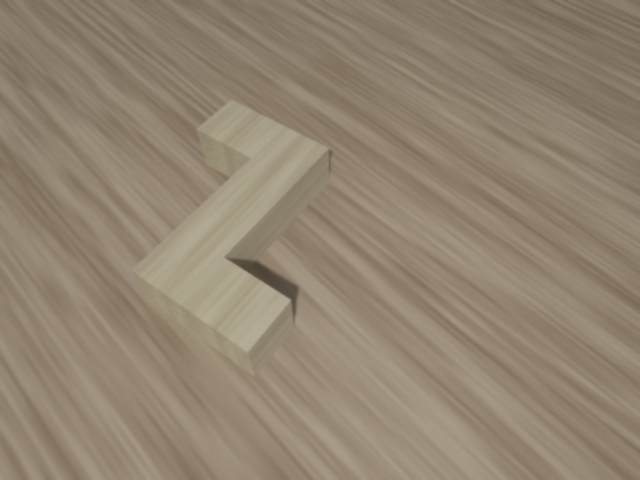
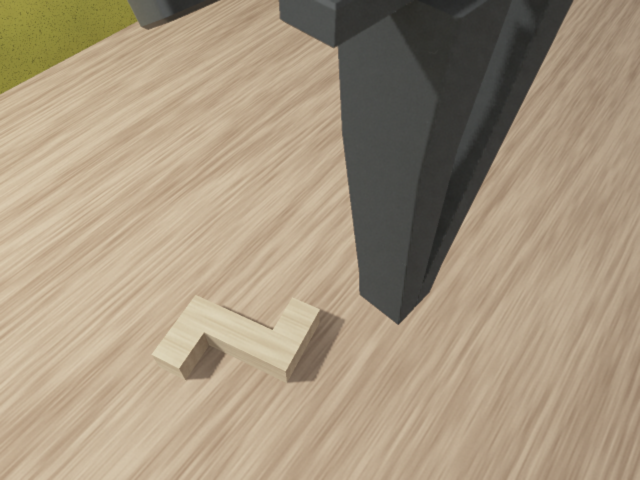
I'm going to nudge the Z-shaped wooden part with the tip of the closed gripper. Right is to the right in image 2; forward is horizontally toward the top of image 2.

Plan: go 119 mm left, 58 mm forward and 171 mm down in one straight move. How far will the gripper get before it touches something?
About 206 mm
